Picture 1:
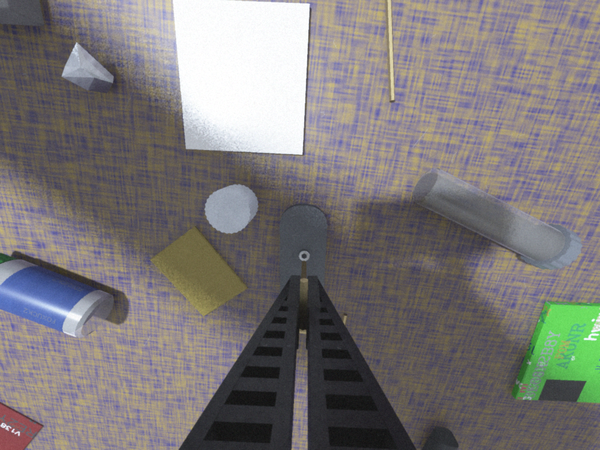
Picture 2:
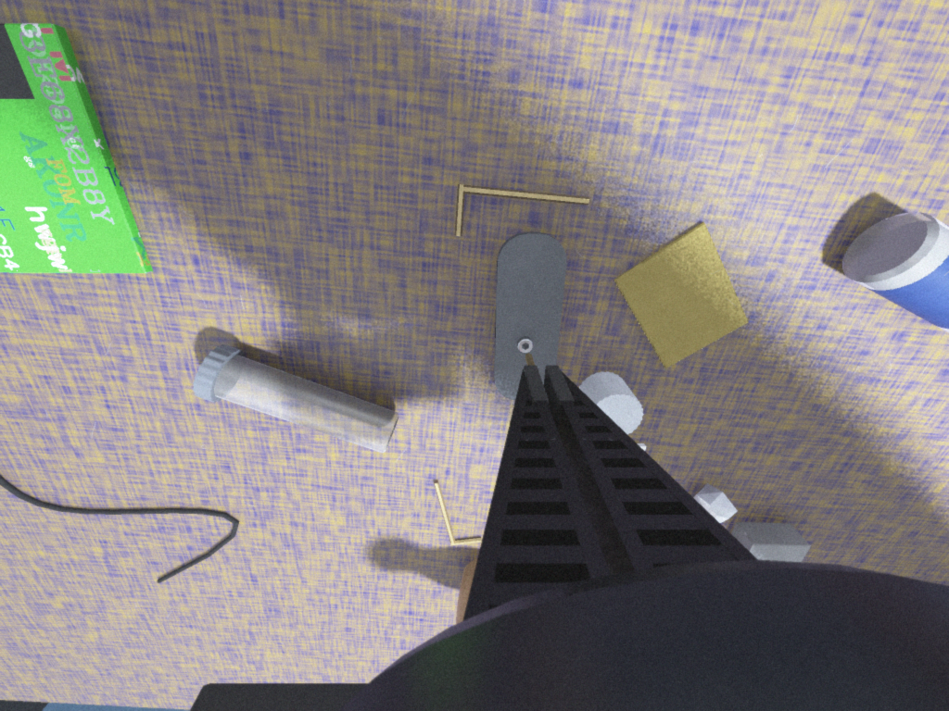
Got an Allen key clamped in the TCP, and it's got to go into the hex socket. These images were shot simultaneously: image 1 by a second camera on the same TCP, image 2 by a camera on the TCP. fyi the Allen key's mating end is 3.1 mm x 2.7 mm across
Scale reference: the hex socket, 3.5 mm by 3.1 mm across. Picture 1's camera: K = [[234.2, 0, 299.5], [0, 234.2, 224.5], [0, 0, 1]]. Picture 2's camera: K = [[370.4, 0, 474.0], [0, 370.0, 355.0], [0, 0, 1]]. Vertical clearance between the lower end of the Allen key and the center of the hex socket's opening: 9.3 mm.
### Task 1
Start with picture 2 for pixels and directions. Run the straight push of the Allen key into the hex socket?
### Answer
Yes. It's lined up and straight, so push it straight in.
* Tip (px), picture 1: [304, 262]
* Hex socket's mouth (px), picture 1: [304, 256]
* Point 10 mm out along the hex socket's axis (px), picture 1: [304, 263]
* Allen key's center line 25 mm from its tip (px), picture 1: [303, 285]
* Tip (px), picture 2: [528, 355]
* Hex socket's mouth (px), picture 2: [525, 346]
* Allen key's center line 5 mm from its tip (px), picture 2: [529, 360]
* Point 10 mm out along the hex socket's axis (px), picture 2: [528, 356]
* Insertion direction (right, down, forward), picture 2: [0.00, -0.43, 0.90]
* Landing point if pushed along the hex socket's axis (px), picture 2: [525, 347]
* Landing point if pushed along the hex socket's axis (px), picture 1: [304, 256]
